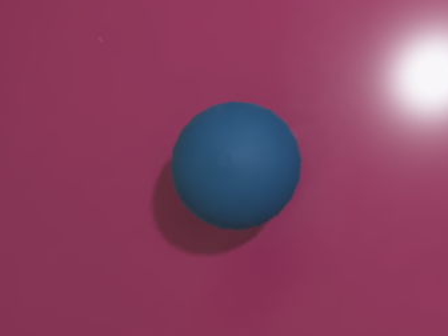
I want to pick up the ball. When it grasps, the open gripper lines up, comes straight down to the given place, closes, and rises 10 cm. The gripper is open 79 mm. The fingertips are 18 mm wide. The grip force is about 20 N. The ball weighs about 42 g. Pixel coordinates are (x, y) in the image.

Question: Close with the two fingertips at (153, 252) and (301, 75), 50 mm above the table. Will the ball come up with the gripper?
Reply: No
